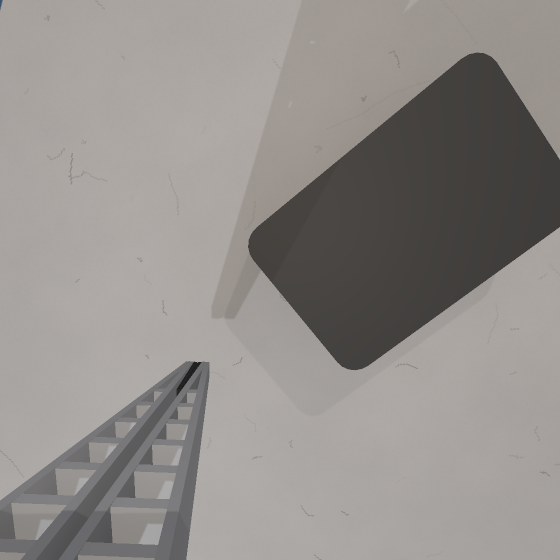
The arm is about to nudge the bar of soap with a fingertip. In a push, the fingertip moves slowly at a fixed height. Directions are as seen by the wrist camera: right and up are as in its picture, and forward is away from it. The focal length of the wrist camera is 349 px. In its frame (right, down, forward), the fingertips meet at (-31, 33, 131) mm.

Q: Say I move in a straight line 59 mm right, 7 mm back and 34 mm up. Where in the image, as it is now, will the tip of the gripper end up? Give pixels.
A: (359, 277)

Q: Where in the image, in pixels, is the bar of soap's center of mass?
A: (397, 223)

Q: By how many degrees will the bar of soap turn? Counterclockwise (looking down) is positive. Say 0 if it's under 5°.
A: 9

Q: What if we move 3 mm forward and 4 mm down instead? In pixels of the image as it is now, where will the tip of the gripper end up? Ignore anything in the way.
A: (199, 375)
